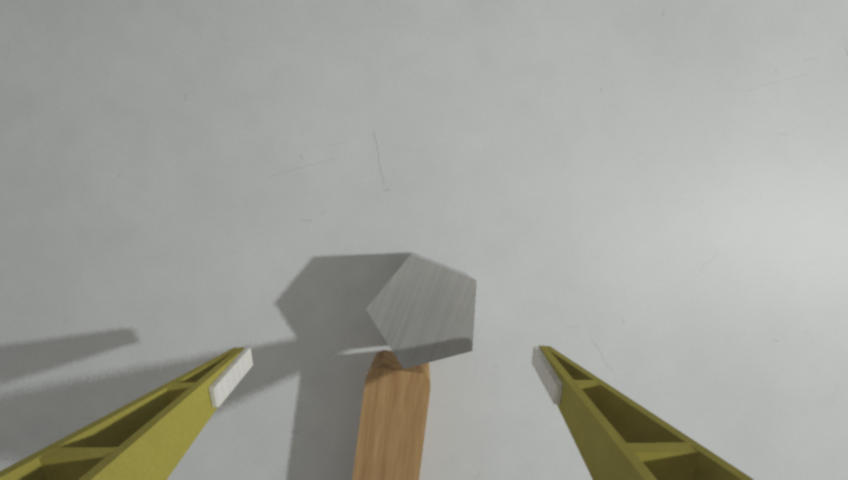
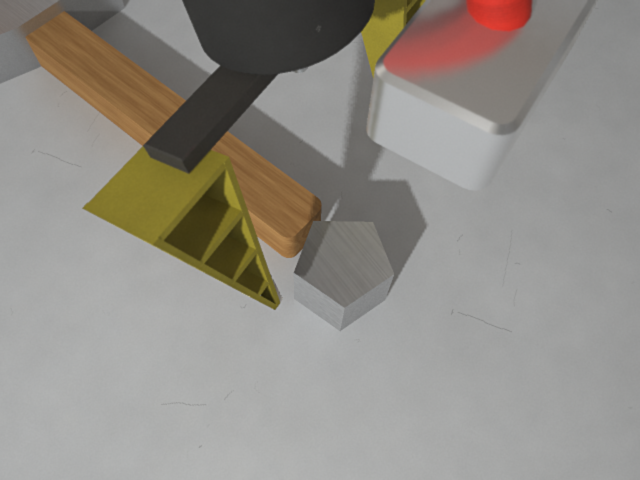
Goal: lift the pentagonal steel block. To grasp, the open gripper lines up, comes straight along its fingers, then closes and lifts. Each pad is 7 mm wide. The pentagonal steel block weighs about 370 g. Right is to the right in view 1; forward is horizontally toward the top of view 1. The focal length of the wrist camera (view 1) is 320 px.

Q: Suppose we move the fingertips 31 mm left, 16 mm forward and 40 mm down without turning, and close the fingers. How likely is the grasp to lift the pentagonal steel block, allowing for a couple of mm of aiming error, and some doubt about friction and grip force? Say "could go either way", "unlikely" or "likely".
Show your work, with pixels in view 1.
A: Open fingertips: (231, 293) and (437, 292)
Their height above the table: 9 mm
Way in: a finger hits the pentagonal steel block at (446, 325).
Answer: unlikely

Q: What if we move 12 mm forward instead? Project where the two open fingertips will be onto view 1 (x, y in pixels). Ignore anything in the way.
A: (252, 322) and (531, 321)

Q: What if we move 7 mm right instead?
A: (271, 356) and (551, 354)
